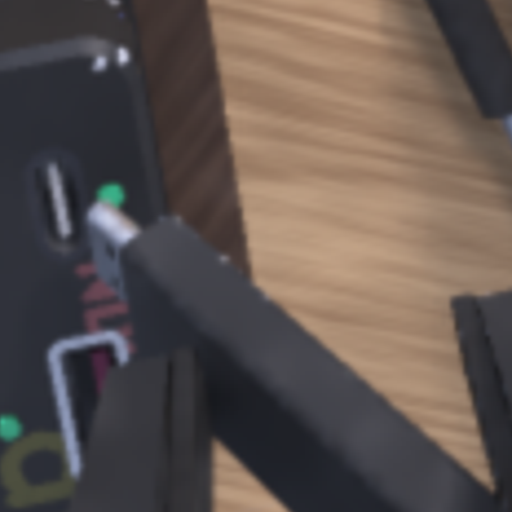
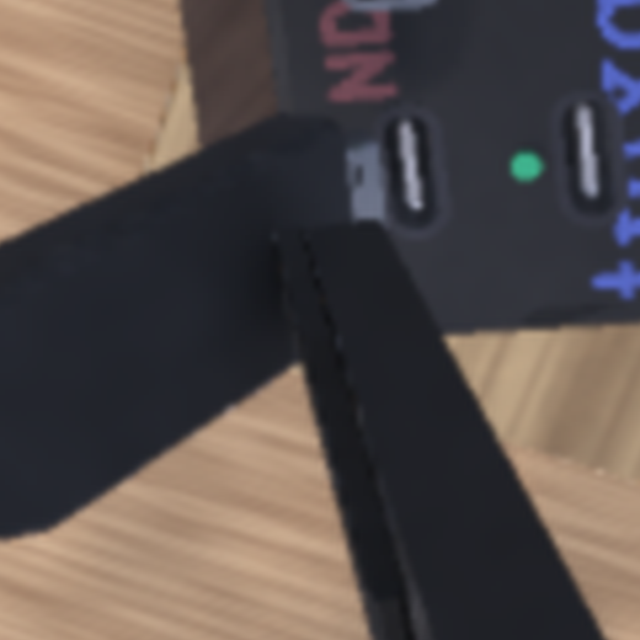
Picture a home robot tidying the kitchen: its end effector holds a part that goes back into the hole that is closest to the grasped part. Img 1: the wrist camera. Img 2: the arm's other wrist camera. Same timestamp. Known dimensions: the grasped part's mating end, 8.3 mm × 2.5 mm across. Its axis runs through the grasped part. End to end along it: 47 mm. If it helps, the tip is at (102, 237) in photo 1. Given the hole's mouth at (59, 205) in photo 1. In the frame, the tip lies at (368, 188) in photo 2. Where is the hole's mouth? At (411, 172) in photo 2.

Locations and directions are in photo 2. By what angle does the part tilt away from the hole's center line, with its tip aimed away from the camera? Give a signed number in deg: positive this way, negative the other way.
+18

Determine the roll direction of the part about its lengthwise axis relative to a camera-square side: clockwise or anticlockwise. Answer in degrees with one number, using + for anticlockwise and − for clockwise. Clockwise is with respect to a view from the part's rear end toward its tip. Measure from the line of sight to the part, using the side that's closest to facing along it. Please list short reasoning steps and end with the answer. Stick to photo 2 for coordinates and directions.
Across its tip, its midline runs from (361, 128) to (374, 248)
Square to the camera, that would run from (336, 134) to (399, 244)
So it's rolled about 29° clockwise
=> -29

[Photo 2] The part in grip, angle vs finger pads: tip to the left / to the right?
Right

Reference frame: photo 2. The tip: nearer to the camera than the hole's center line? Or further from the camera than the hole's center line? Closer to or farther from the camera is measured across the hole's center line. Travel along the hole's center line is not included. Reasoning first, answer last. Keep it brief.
Photo 2: tip at (368, 188), hole at (411, 172)
Photo 1: tip at (102, 237), hole at (59, 205)
Let g be the gap along the axis, d the offset away from photo 2's camera, and s the offset to the right in photo 2
s ≈ -3.1 mm
In photo 2 it looks 0.7 mm out along the axis: 0.52 g + 0.85 d + 0.02 s = 0.7
In photo 1 it looks 2.9 mm out along the axis: 0.48 g - 0.87 d + 0.14 s = 2.9
Solving: g = 4.1 mm, d = -1.6 mm
=> Nearer

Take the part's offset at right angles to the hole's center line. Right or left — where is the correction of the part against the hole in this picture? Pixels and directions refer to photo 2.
Right
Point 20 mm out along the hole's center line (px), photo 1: (67, 340)
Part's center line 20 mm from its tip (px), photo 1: (259, 385)
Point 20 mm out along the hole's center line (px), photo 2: (444, 349)
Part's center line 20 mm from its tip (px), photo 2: (213, 275)
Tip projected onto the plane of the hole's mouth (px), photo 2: (363, 157)
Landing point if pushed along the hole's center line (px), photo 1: (99, 213)
